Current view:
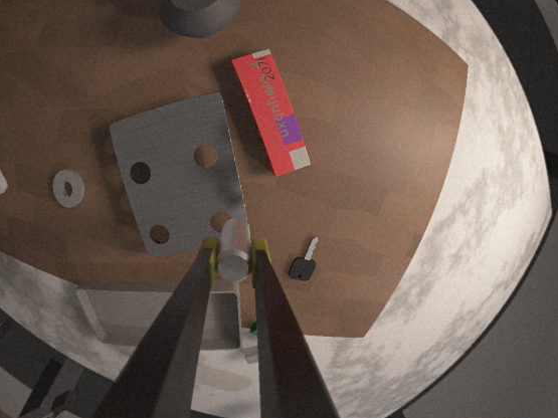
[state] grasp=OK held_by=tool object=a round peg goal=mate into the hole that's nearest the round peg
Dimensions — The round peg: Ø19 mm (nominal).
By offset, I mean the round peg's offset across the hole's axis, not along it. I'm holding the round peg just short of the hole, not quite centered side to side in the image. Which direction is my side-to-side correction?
Leftward.
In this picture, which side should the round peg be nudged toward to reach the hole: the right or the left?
It should be nudged toward the left.
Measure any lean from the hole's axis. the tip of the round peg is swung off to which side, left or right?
right
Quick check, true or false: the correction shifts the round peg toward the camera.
False
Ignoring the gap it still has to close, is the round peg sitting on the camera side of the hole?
Yes
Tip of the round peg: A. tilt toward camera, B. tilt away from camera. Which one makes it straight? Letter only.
A
